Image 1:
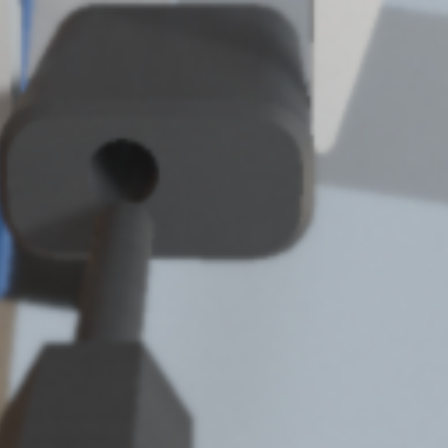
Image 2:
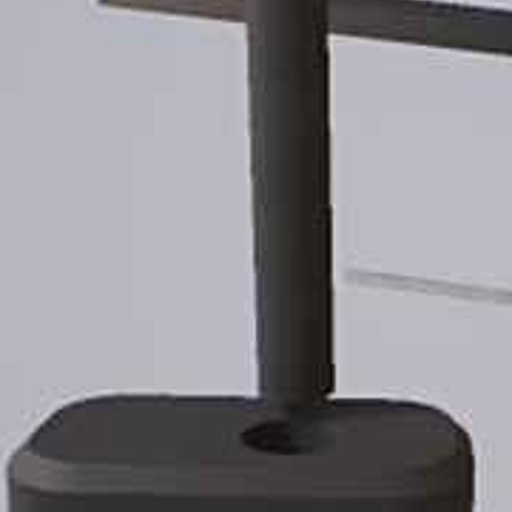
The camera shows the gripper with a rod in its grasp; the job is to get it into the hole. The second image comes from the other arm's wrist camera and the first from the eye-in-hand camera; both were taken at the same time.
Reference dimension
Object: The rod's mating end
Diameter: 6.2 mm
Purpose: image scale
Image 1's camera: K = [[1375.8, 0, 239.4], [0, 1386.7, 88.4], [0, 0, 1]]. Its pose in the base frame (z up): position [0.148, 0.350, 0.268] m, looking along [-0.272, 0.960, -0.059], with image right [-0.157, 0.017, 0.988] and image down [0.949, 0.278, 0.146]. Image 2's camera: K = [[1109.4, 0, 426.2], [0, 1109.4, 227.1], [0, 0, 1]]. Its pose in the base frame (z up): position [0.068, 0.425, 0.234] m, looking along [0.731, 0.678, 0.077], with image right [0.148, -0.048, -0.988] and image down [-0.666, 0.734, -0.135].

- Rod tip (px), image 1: (124,228)
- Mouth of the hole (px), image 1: (123,173)
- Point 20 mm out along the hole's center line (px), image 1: (104,248)
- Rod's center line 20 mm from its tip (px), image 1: (112,309)
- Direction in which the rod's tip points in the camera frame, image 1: [-0.02, -0.28, 0.96]
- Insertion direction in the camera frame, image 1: [0.01, -0.29, 0.96]
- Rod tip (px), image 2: (296,390)
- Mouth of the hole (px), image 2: (291,435)
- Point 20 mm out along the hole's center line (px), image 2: (293,174)
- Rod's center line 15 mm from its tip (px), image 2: (292,207)
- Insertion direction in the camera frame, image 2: [-0.03, 0.99, 0.17]
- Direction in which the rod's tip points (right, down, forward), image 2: [0.00, 0.98, 0.18]
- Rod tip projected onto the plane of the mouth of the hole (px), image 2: (296,411)
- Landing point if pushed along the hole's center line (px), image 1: (125,222)

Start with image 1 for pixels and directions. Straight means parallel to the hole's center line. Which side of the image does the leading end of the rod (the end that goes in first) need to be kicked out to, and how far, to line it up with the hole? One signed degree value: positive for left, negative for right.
-2°

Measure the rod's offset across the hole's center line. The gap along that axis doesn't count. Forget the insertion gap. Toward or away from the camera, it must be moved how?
Toward the camera

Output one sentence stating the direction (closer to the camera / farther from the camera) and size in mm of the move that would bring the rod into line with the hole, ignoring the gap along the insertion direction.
Move it 5.5 mm closer to the camera.
